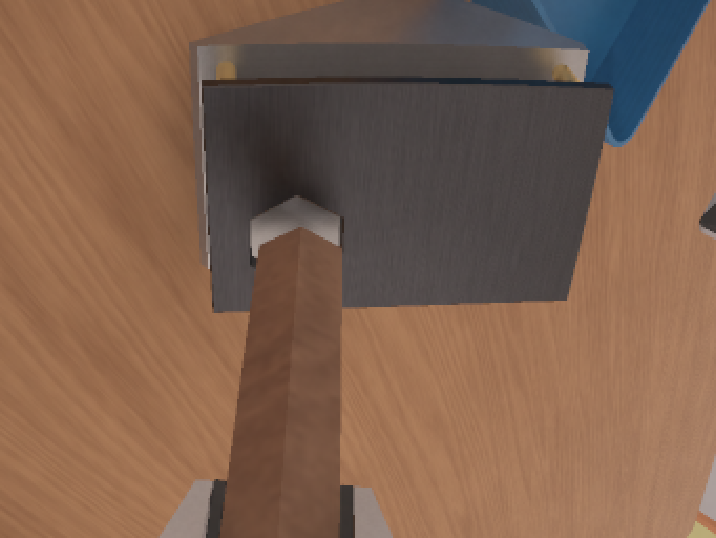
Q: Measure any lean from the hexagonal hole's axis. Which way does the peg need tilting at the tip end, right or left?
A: Left
